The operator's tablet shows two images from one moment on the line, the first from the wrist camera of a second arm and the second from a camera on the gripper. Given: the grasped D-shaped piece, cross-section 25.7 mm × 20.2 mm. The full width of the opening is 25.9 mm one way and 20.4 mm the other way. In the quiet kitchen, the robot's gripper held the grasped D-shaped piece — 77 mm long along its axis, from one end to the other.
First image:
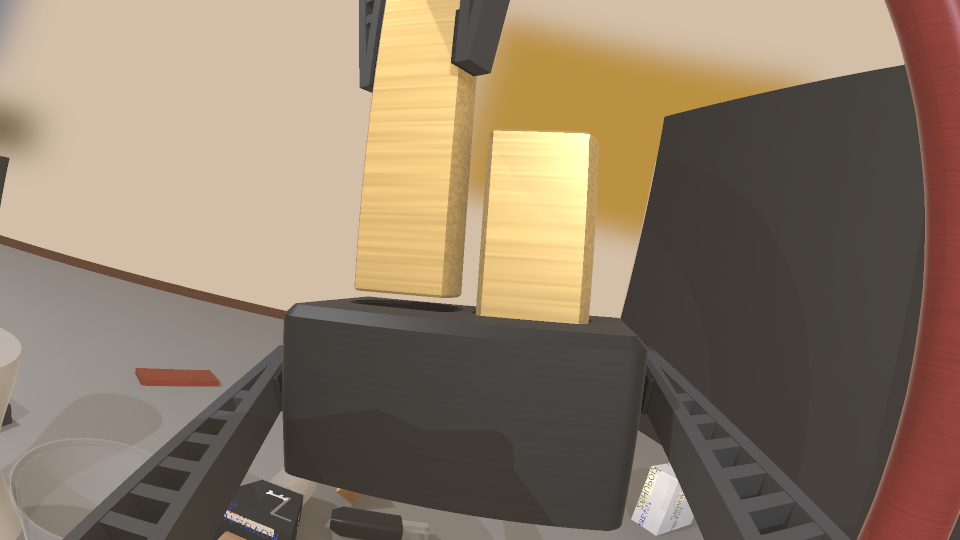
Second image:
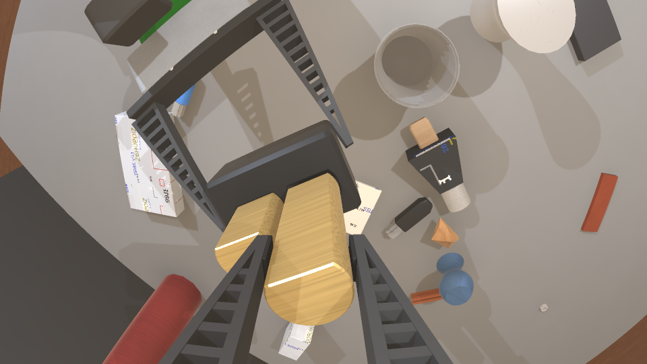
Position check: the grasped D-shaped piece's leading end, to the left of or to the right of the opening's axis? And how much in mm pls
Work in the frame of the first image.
0.0 mm

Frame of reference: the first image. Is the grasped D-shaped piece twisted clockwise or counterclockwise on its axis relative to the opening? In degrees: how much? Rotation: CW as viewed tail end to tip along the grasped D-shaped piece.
0.0 degrees

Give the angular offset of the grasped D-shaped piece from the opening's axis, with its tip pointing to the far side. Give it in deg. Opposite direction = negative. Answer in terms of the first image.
-0.1
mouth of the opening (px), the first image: (406, 305)
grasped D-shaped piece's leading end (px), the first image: (407, 293)
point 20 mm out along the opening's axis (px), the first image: (412, 222)
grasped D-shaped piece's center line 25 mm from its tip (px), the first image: (415, 189)
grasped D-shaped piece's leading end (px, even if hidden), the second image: (313, 193)
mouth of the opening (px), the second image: (313, 191)
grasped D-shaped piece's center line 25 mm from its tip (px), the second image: (312, 215)
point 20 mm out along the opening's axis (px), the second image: (313, 208)
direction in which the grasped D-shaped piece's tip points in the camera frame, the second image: [-0.01, -0.34, 0.94]
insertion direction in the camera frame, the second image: [-0.01, -0.34, 0.94]
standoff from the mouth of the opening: 3.0 mm
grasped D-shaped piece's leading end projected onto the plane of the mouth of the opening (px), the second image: (313, 191)
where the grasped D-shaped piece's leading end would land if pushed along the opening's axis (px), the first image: (406, 305)
